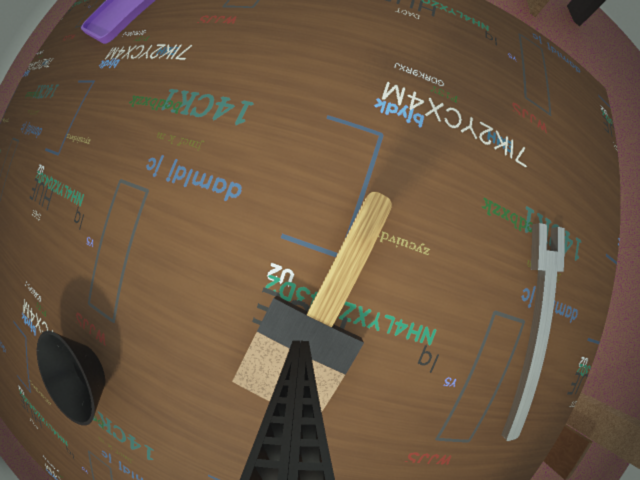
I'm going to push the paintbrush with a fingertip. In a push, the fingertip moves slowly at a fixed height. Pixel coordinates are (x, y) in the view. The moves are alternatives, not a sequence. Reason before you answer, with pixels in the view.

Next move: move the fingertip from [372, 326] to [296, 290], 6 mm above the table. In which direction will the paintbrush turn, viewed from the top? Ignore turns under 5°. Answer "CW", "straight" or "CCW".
Center of mass: [313, 330]
Looking along the push, its line passes 20 mm right of the center of mass.
Pushing on the right turns it counterclockwise.
Answer: CCW

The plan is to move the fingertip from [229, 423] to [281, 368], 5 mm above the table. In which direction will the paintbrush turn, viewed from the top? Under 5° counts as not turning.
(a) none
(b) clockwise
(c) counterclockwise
Center of mass: [313, 330]
Looking along the push, its line passes 1 mm right of the center of mass.
That leaves almost no lever to turn it.
Answer: a
